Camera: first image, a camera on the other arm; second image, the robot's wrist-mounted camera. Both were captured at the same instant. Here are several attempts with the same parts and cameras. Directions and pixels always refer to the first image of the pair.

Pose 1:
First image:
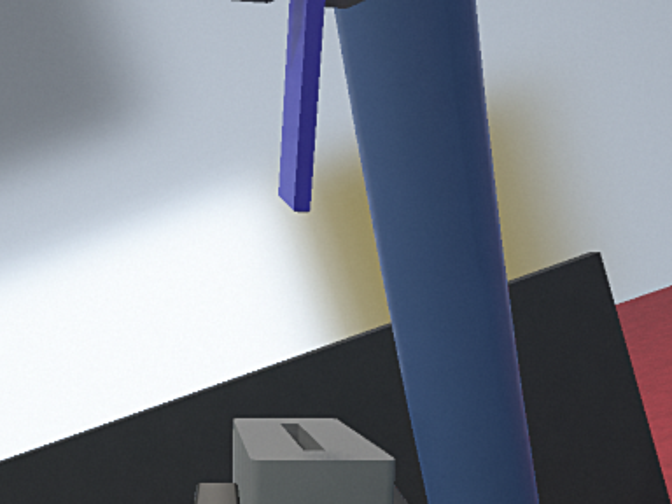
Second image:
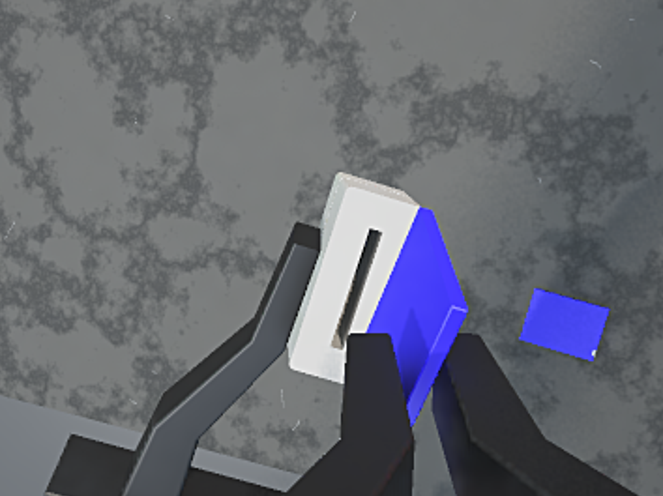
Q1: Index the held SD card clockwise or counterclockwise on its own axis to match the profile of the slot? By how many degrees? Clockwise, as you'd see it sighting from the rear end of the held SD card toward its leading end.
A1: counterclockwise, 1°

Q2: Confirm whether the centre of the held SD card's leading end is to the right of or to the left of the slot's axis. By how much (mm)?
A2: left, 2 mm

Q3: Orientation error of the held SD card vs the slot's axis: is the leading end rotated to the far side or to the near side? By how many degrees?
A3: far side, 13°

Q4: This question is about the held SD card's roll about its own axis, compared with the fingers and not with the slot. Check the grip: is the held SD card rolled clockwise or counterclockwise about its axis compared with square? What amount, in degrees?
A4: clockwise, 19°
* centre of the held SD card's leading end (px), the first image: (292, 203)
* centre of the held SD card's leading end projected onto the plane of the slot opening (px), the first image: (289, 425)

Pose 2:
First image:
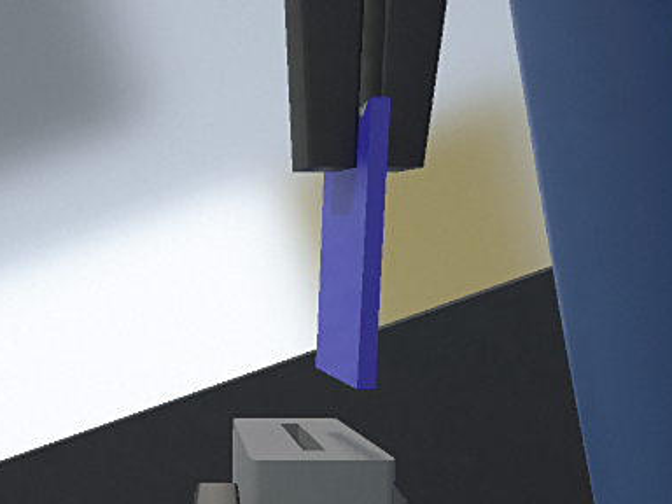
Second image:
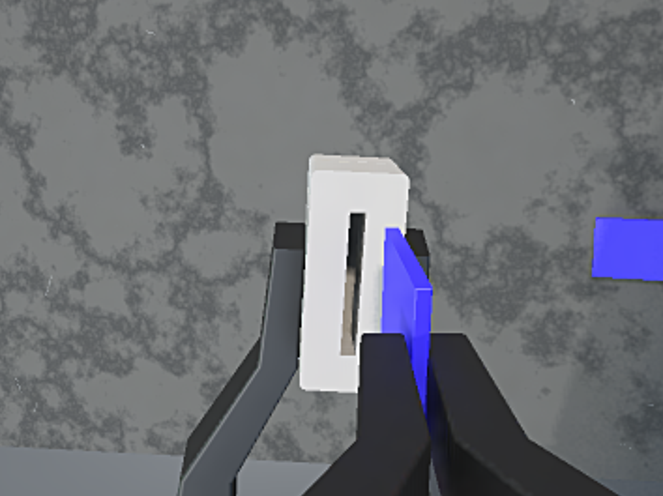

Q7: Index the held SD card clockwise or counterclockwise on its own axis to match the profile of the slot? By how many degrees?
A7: clockwise, 3°

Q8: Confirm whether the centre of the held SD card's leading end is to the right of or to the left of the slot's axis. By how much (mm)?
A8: right, 5 mm

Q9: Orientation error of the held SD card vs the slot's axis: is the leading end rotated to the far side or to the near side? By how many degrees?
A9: far side, 2°

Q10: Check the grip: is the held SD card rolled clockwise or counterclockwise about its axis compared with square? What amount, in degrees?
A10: clockwise, 1°
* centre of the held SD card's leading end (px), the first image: (342, 378)
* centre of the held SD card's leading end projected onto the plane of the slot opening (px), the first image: (340, 436)

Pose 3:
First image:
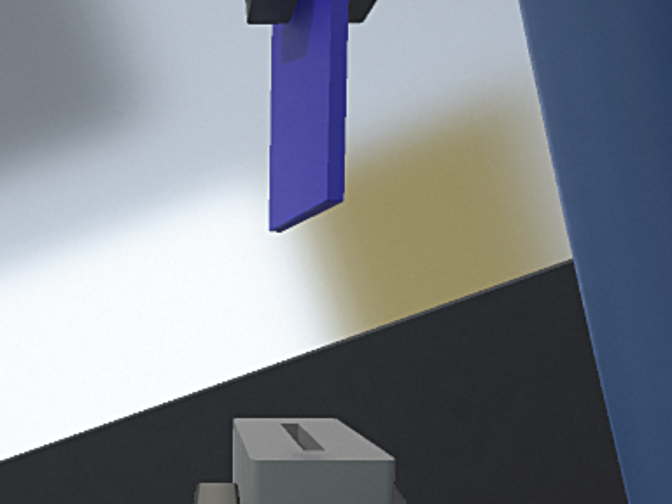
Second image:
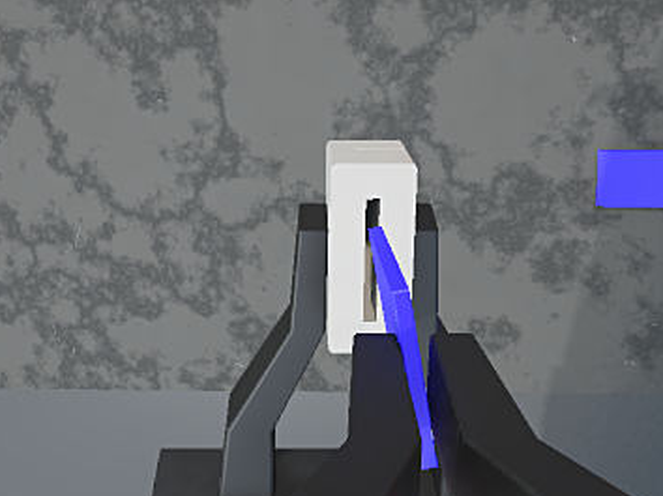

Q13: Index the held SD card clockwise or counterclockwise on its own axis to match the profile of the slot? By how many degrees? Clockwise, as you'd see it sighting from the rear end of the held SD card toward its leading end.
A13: clockwise, 11°

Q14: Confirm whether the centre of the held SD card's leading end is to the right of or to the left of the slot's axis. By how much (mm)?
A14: 0 mm

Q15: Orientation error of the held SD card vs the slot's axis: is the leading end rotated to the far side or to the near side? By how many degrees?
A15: near side, 3°

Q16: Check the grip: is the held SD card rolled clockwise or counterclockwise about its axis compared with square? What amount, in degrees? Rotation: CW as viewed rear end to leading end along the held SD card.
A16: counterclockwise, 11°
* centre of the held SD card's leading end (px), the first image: (302, 218)
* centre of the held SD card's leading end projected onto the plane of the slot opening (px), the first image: (298, 432)
